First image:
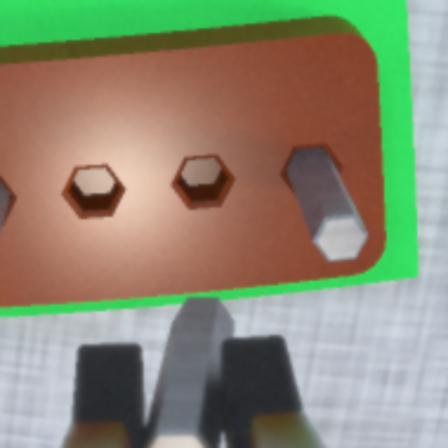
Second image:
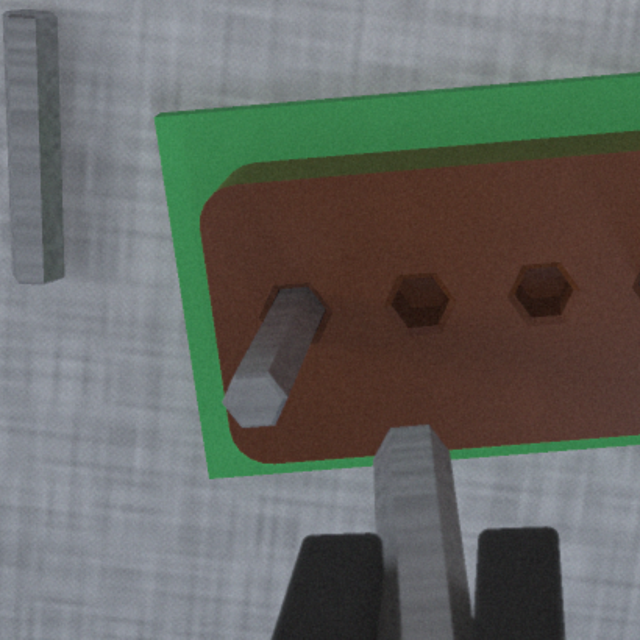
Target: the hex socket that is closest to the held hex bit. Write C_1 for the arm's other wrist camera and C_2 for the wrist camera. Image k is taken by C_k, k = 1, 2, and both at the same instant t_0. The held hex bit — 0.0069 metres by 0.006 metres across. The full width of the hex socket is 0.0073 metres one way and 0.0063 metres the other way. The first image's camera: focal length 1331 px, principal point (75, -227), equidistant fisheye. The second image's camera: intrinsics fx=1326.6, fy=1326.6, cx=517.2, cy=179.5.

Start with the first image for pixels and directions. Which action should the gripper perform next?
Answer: Swing the held hex bit's rear end 6° right and 5° away from the camera, pivoting on its tip. Twist it 3° counterclockwise, as seen from its rear end. Move the held hex bit 2.5 mm right and 0.7 mm towards the camera. Then guide it straight in.
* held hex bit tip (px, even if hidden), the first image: (203, 321)
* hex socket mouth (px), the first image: (203, 182)
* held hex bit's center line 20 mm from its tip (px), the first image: (190, 393)
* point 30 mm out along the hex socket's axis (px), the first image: (217, 262)
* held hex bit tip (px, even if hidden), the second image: (411, 453)
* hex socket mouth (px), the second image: (419, 304)
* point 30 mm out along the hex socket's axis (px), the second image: (399, 401)
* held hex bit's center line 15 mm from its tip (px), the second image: (419, 548)
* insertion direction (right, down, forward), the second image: [0.00, -0.24, 0.97]
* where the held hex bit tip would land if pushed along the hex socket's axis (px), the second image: (439, 296)
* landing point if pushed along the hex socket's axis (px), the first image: (186, 189)
